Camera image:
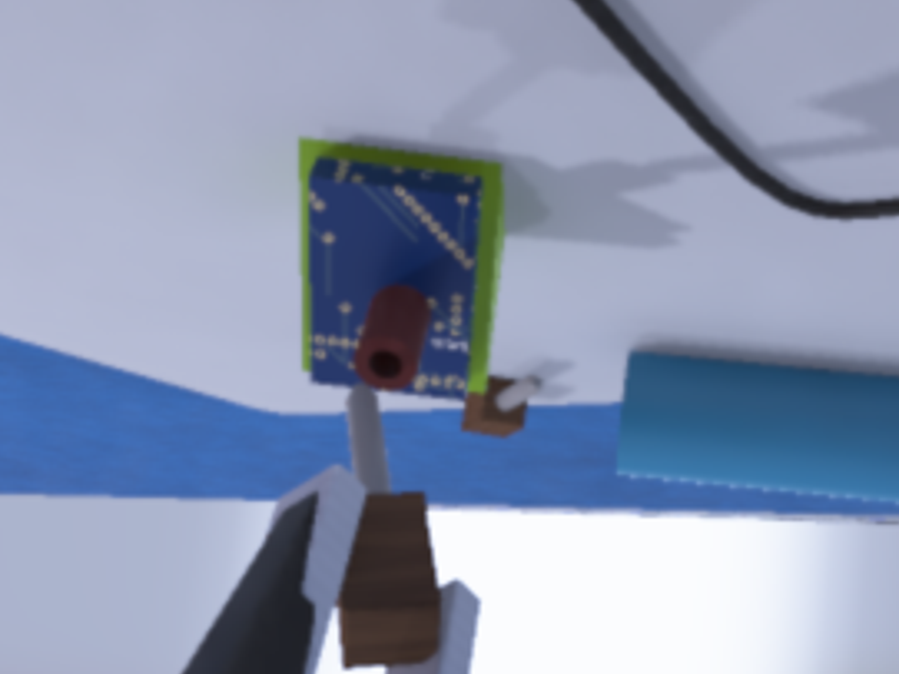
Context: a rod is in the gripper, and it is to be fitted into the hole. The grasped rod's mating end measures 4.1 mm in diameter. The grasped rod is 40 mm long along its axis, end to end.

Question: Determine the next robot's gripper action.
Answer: Swing the rod's back end 15.1° left, pivoting on its tip. Shift the rod 2 mm right and 3 mm to the near side. Then guide it straight in.
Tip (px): (360, 388)
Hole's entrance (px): (385, 364)
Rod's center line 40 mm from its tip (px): (391, 635)
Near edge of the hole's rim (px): (389, 350)
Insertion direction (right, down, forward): [0.03, -0.61, 0.79]
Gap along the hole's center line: 2 mm
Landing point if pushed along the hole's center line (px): (364, 377)
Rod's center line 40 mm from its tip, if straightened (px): (291, 612)
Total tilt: 15.1°
